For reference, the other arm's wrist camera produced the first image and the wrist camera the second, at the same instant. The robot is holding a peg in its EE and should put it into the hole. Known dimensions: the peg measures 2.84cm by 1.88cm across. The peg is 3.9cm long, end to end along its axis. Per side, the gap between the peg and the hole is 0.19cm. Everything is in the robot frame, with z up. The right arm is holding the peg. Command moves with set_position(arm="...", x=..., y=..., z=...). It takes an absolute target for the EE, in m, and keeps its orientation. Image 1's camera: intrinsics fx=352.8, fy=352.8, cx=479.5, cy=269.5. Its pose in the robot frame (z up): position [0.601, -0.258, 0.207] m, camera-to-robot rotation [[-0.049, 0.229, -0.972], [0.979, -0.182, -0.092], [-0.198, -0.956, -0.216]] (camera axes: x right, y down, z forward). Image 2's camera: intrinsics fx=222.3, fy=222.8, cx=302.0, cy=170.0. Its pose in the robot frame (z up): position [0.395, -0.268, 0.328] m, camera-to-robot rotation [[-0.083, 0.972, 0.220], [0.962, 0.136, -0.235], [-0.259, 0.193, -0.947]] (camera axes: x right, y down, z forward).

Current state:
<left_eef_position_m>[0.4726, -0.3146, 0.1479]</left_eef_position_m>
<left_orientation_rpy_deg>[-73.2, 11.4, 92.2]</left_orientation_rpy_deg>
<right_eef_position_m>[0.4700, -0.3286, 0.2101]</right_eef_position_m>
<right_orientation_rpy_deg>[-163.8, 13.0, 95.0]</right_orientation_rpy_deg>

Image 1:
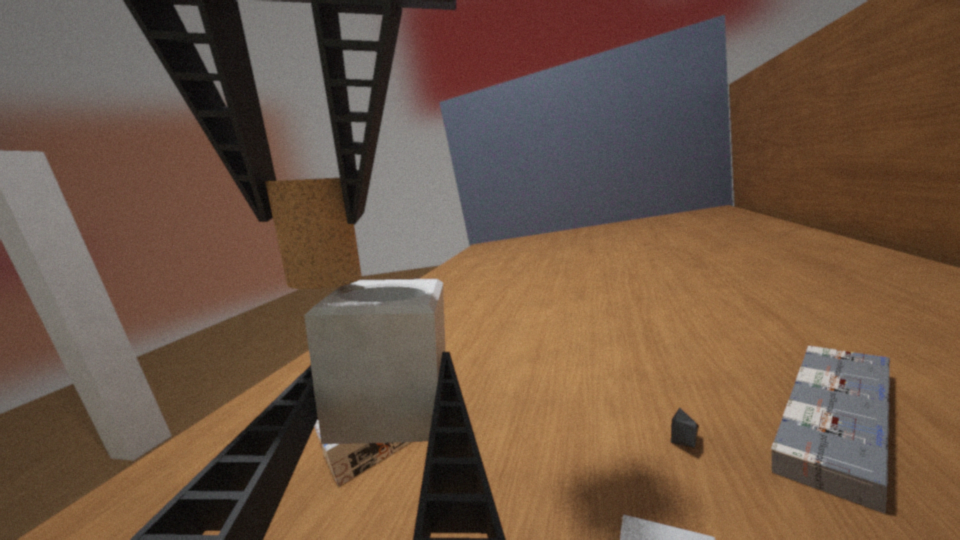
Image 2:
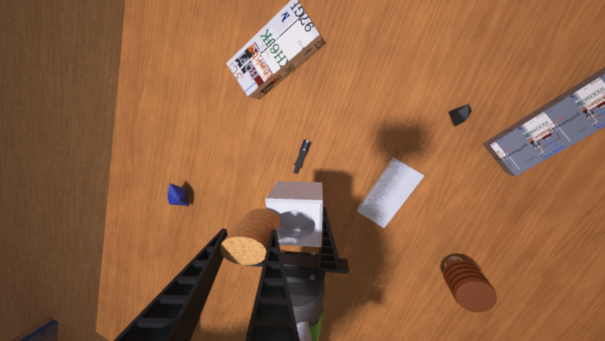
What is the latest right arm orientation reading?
[-163.8, 13.0, 95.0]
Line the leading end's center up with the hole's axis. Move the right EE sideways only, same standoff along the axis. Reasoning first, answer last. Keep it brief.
Now at [0.4700, -0.3286, 0.2101]
Move by [0.0032, 0.0237, -0.0045]
x: 0.4700 + 0.0032 = 0.4732
y: -0.3286 + 0.0237 = -0.3049
z: 0.2101 - 0.0045 = 0.2056
Answer: set_position(arm="right", x=0.4732, y=-0.3049, z=0.2056)
